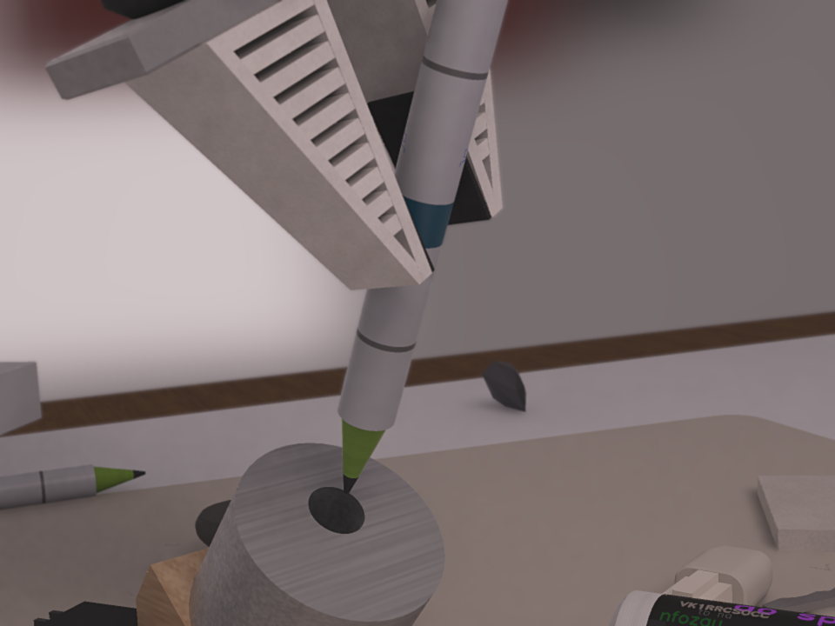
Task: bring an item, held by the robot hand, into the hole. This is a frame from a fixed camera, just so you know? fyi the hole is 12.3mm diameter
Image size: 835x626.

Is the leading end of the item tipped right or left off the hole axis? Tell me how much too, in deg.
Right, 12°
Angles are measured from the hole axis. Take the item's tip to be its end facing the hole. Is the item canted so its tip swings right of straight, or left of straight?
Right
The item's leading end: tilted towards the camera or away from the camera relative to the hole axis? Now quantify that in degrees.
Towards, 9°
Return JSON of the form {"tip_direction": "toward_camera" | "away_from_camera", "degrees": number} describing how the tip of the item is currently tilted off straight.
{"tip_direction": "toward_camera", "degrees": 9}
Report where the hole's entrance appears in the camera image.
[336, 509]
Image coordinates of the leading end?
[346, 492]
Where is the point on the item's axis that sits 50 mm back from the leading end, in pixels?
[403, 268]
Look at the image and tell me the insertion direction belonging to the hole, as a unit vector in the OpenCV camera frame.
[-0.39, 0.74, 0.55]
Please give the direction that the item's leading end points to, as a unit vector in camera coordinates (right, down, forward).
[-0.23, 0.88, 0.41]
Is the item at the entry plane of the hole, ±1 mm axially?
No
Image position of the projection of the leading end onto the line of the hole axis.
[346, 492]
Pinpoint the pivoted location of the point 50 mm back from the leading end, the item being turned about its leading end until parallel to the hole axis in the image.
[447, 308]
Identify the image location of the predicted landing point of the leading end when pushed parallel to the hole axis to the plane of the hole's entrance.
[336, 509]
